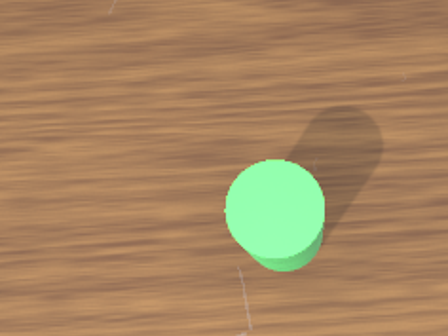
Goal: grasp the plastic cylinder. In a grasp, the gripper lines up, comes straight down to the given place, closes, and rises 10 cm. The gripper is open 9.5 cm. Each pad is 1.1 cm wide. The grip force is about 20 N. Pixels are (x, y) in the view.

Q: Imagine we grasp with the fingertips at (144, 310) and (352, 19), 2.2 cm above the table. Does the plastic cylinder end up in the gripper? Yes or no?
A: No
